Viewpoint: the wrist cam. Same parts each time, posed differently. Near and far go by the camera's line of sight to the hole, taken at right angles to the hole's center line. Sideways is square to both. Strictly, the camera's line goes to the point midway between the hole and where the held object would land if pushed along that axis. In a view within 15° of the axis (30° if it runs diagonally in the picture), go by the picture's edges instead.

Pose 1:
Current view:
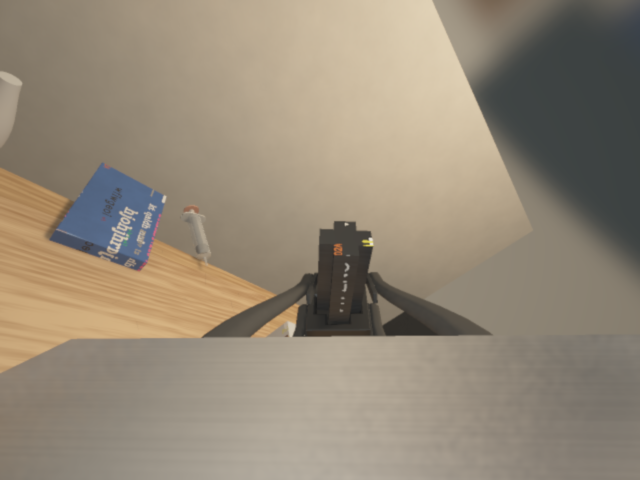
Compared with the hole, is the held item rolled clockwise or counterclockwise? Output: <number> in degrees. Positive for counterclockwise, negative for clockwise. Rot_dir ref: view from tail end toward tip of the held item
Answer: 0.0
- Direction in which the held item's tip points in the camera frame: [-0.03, 0.76, 0.65]
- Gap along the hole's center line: 1.6 mm

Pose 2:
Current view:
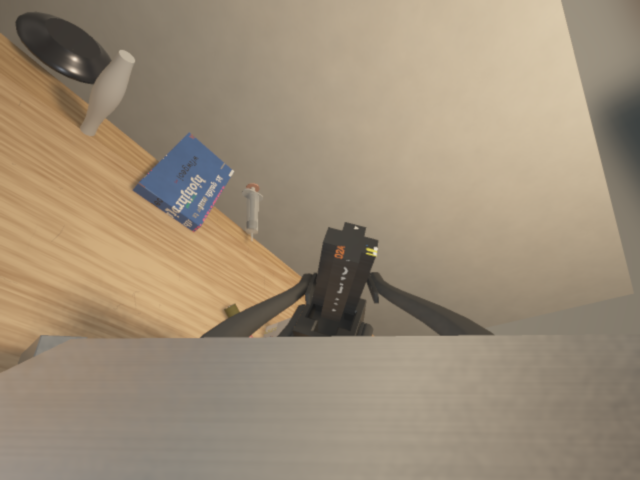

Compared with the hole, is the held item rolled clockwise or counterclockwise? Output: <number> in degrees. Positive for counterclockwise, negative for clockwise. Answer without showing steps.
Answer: 6.6
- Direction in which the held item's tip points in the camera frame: [-0.12, 0.71, 0.70]
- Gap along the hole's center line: 9.1 mm

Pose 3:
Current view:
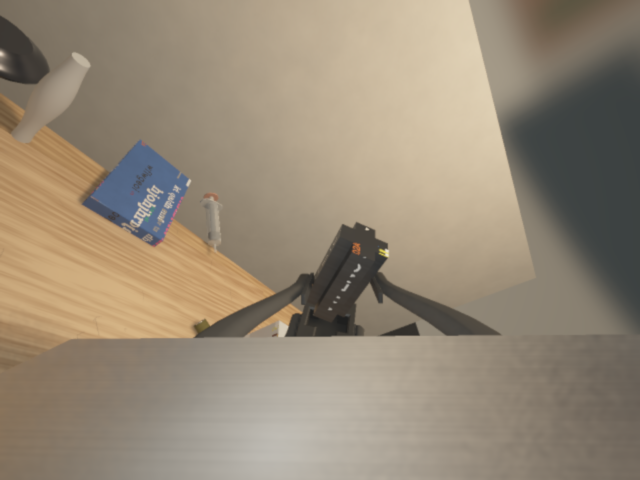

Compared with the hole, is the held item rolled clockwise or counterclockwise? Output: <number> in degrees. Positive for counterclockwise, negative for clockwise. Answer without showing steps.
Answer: -0.3
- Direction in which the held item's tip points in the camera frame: [-0.36, 0.71, 0.60]
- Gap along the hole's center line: 25.2 mm

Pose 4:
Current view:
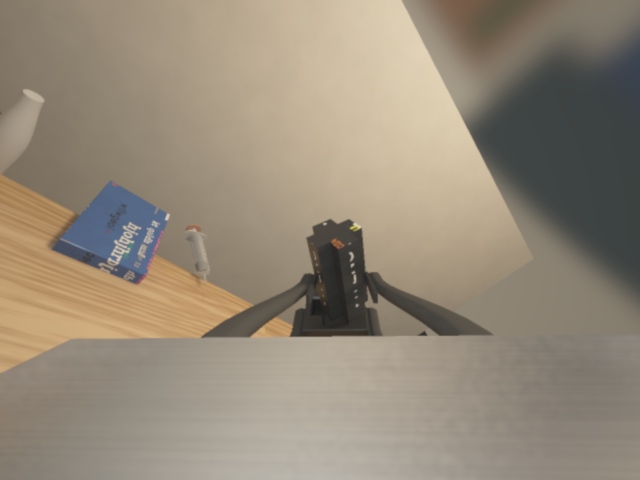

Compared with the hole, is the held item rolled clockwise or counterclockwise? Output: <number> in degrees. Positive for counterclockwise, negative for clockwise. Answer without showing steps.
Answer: 31.6
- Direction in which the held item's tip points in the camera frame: [0.15, 0.82, 0.56]
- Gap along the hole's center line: 1.7 mm

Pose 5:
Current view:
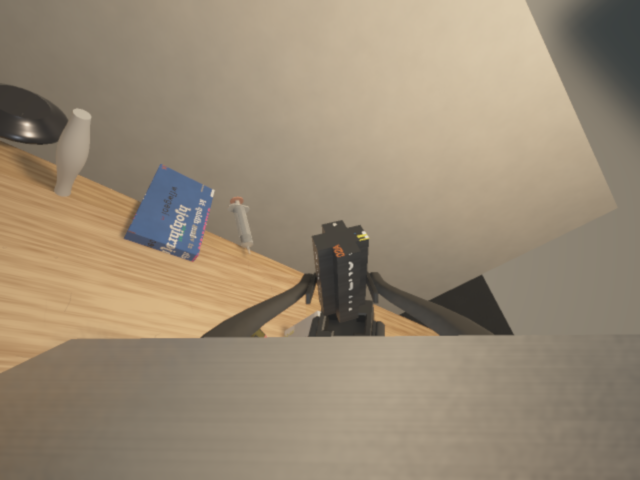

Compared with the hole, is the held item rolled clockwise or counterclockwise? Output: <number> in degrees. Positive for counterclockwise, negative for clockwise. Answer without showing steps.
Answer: 26.8
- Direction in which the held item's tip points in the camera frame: [0.06, 0.76, 0.65]
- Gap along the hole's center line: 26.3 mm

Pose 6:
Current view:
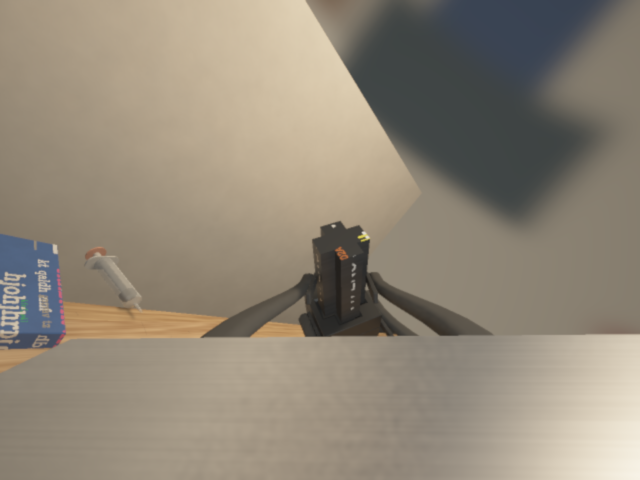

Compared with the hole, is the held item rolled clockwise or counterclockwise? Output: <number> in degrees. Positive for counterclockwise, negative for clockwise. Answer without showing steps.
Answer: 0.0
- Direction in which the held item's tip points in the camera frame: [0.05, 0.73, 0.68]
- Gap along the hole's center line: 0.2 mm

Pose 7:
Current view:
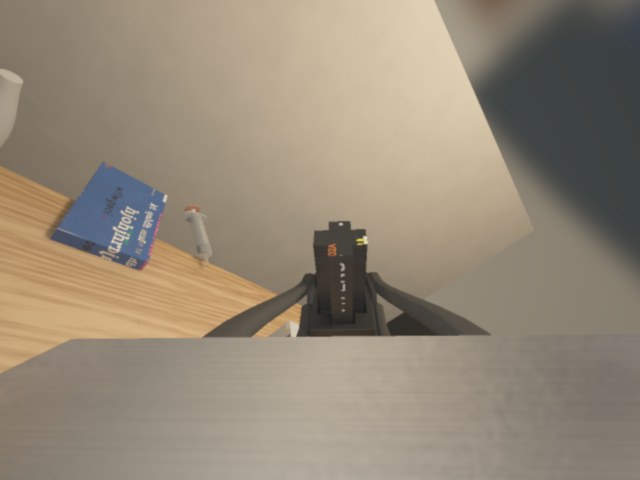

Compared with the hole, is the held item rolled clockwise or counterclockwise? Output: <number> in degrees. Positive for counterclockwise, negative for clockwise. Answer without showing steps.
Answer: 0.0
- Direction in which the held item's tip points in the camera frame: [0.06, 0.76, 0.65]
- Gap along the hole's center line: 0.1 mm

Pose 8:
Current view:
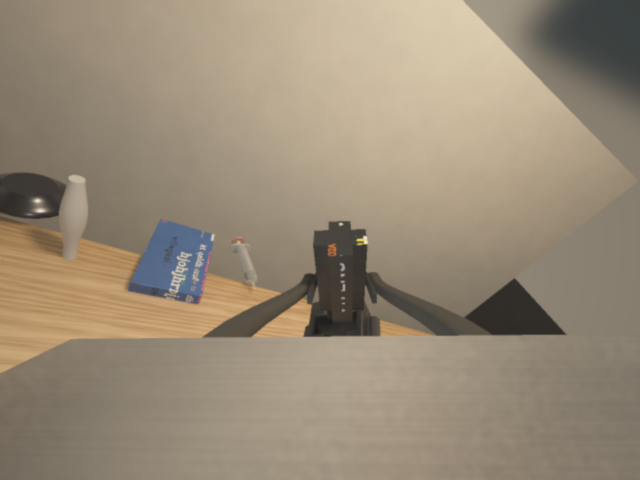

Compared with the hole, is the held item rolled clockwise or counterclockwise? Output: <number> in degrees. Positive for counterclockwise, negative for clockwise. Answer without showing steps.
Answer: 4.0
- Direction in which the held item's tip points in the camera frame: [0.06, 0.76, 0.65]
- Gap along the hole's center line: 13.7 mm
